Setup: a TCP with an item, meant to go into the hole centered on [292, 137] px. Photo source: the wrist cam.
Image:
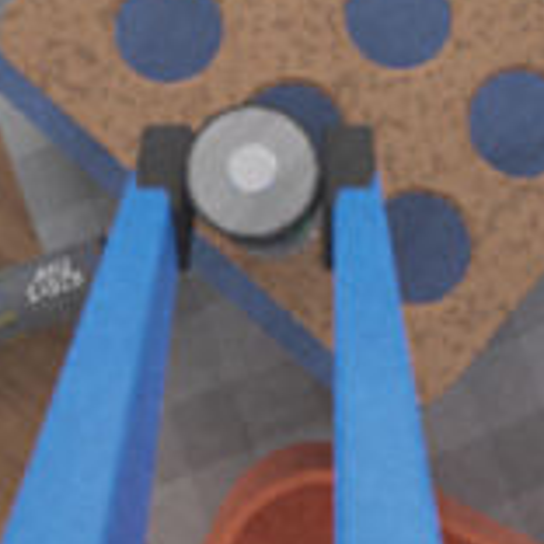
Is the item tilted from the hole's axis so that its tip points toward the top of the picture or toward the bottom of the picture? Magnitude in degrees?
Down, 2°
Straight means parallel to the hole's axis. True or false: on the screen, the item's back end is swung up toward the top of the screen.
True
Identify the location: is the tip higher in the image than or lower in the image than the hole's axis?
Lower
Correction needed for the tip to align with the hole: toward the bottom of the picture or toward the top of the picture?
Up
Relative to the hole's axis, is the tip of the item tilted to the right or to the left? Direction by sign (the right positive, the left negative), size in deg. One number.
4
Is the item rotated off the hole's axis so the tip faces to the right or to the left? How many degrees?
Right, 4°
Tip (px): (275, 209)
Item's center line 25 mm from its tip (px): (268, 197)
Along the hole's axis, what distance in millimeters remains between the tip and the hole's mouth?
Unclear from nearly end-on: probably 0 to 17 mm. A side view would help.
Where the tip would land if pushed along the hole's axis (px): (275, 210)
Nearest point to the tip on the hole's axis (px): (292, 136)
